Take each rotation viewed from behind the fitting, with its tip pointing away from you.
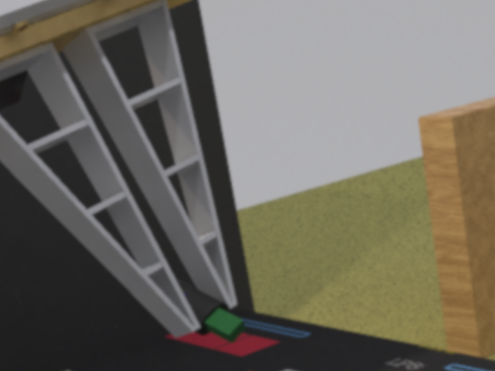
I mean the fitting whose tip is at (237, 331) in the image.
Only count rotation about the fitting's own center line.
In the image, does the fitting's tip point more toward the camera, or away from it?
Toward

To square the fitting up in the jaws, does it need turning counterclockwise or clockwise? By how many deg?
Counterclockwise, 17°
